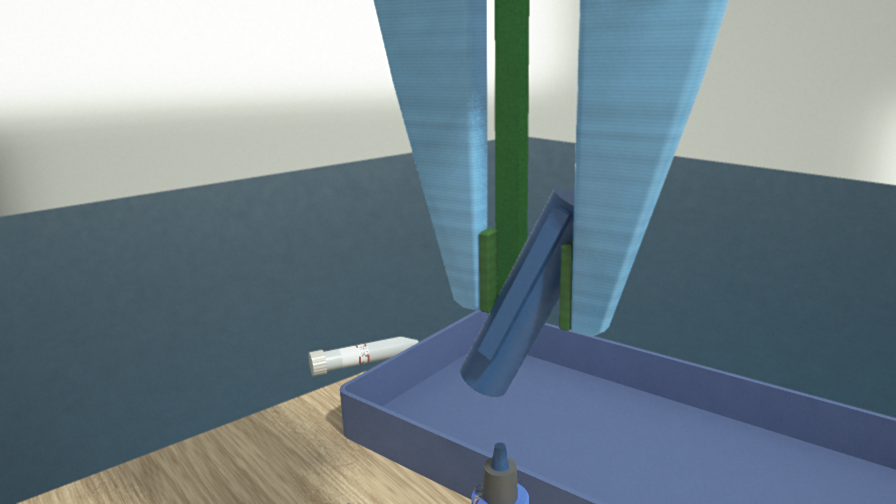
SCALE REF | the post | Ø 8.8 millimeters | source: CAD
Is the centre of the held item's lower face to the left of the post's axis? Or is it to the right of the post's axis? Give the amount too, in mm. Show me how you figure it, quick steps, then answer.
Lower end at (482, 380), post at (500, 445)
Gap along the axis ≈ 21.3 mm
Pushed straight on, it lands at (483, 462)
Its miss has a component of 16.3 px left
Scale that way ≈ 4.28 px/mm
Offset = 16.3 / 4.28 = 3.8 mm
Answer: Left, 3.8 mm

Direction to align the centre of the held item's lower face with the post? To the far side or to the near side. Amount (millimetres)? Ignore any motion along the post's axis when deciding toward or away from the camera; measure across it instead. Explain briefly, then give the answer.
Lower end at (482, 380), post at (500, 445)
Gap along the axis ≈ 21.3 mm
Pushed straight on, it lands at (483, 462)
Its miss has a component of 17.5 px to the near side
Scale that way ≈ 2.57 px/mm
Offset = 17.5 / 2.57 = 6.8 mm
Answer: Far side, 6.8 mm

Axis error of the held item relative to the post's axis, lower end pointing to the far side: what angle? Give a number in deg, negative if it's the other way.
4

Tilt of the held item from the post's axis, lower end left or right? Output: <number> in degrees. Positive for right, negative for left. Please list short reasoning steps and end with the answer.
Lower end at (482, 380)
30 mm back along its center line: (544, 266)
If it were straight, that would be at (481, 250)
The difference has a component of 63.1 px right
At about 4.92 px/mm, that's 63.1 / 4.92 = 12.8 mm
Its back end leans asin(12.8 / 30) = 25° that way, so its lower end points left
Answer: -25

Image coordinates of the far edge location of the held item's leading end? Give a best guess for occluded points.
(483, 367)

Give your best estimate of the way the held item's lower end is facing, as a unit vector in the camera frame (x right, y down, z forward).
[-0.40, 0.84, 0.36]
